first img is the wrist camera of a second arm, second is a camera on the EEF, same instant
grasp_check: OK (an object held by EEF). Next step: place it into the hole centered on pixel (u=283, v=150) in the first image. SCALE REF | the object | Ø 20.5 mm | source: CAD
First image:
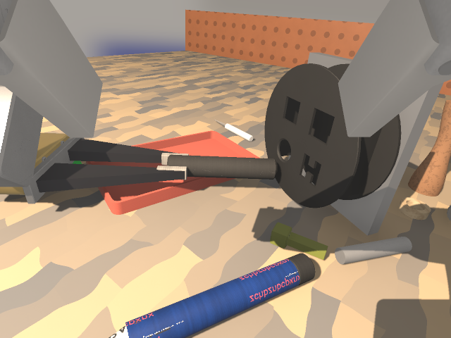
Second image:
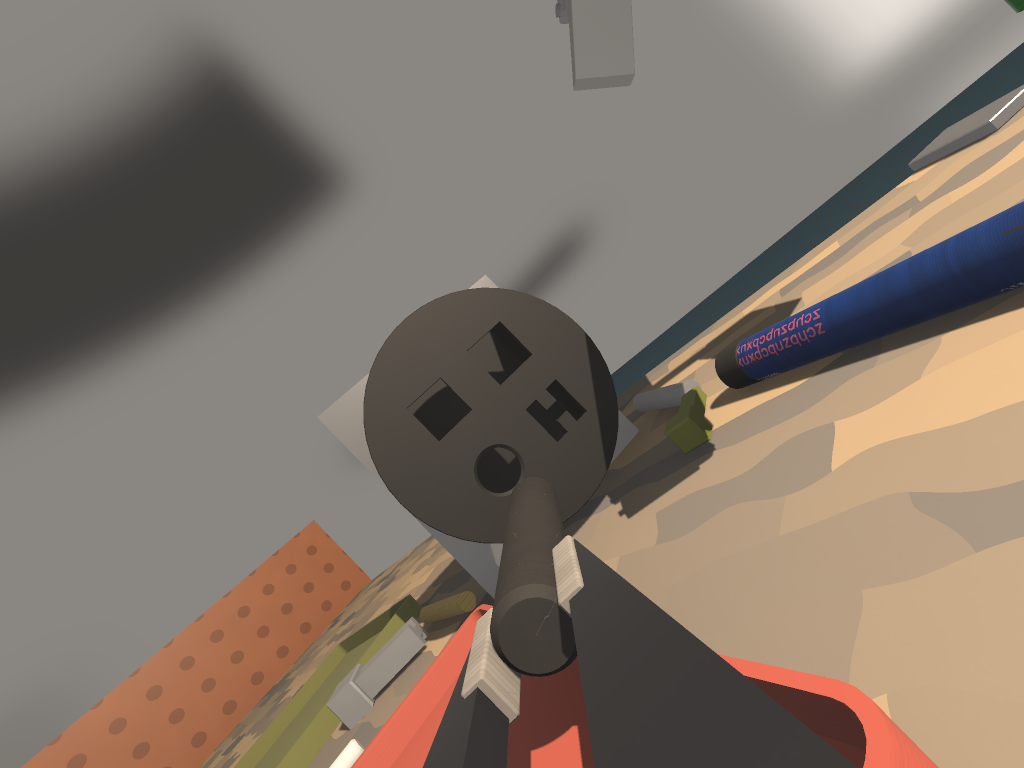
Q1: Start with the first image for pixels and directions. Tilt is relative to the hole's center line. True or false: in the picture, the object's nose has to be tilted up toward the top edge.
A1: True

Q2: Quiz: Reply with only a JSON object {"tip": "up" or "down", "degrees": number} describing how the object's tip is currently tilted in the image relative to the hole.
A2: {"tip": "down", "degrees": 10}

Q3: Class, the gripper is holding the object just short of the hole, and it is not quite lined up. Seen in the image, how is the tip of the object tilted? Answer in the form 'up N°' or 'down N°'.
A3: down 10°

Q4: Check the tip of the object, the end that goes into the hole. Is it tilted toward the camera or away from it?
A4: Toward the camera

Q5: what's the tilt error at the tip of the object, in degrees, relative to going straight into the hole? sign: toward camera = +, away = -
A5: +17°

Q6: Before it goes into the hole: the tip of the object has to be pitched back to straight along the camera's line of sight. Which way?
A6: Away from the lens

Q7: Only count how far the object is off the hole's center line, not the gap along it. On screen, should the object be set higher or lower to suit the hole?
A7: higher

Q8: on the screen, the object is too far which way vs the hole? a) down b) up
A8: a

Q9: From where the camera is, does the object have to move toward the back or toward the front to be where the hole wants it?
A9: front

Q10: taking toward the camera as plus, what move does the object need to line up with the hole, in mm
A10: +9 mm

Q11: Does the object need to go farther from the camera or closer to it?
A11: Closer to the camera, by 9 mm.
